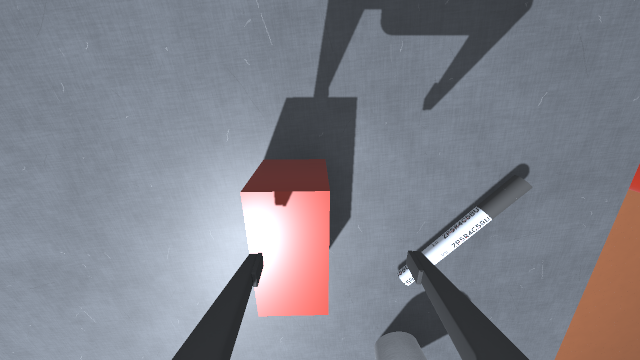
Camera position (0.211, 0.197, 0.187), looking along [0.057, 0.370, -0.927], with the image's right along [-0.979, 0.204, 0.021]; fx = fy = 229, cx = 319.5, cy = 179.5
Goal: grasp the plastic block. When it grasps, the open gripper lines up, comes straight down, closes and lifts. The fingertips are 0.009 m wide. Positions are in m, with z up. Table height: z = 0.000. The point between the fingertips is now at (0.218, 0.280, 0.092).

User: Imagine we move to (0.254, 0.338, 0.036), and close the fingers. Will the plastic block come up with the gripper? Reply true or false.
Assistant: true

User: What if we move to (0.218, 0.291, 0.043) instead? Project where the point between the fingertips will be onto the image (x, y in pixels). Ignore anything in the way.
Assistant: (332, 223)

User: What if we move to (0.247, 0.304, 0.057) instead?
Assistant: (296, 257)

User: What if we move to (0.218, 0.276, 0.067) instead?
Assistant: (330, 225)

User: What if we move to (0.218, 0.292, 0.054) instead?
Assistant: (334, 234)

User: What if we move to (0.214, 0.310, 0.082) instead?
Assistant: (348, 284)

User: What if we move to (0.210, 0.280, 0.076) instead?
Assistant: (346, 236)

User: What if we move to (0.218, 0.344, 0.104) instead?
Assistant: (357, 359)

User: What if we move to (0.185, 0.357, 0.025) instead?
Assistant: (380, 267)
